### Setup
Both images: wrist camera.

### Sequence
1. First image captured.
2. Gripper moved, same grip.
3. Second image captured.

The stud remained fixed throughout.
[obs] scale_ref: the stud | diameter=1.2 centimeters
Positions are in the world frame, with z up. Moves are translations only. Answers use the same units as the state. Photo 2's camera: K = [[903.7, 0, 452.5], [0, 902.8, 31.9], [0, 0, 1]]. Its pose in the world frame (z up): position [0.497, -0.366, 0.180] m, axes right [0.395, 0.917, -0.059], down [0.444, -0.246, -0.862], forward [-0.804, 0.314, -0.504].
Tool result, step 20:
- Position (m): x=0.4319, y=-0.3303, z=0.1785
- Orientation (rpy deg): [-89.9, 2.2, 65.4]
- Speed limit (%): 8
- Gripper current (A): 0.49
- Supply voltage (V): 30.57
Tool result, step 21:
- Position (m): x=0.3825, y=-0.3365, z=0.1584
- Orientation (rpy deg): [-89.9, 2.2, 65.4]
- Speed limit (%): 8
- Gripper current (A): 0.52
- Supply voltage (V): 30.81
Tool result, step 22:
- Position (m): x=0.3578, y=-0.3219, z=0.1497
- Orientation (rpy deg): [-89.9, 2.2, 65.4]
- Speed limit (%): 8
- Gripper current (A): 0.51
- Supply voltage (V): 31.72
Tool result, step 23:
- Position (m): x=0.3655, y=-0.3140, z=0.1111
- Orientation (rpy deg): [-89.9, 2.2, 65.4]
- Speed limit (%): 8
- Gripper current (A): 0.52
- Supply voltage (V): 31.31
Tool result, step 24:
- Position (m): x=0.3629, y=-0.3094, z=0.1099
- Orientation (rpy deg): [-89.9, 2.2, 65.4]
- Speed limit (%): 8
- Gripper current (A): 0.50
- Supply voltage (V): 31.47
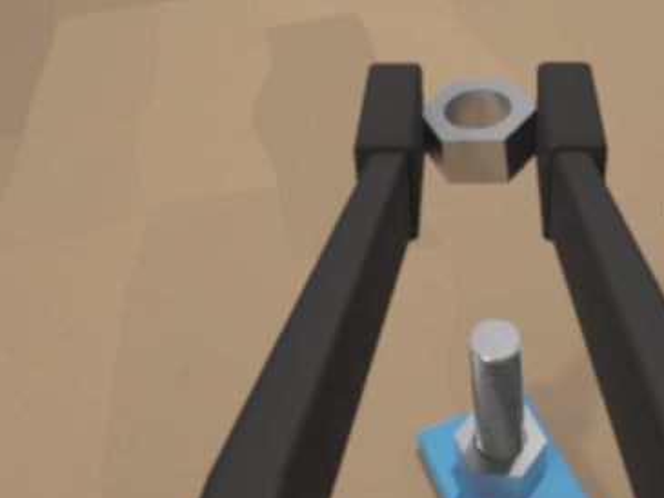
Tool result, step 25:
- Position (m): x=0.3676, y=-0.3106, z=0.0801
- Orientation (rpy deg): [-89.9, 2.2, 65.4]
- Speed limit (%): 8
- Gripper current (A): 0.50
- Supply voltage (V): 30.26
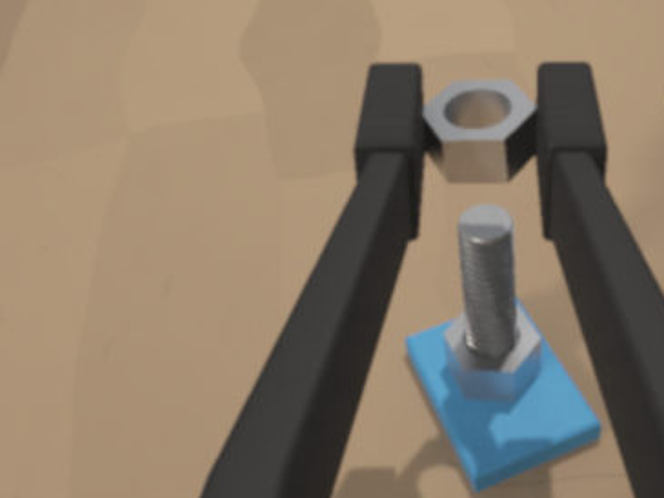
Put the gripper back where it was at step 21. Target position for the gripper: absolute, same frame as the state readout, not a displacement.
x=0.3825, y=-0.3365, z=0.1584
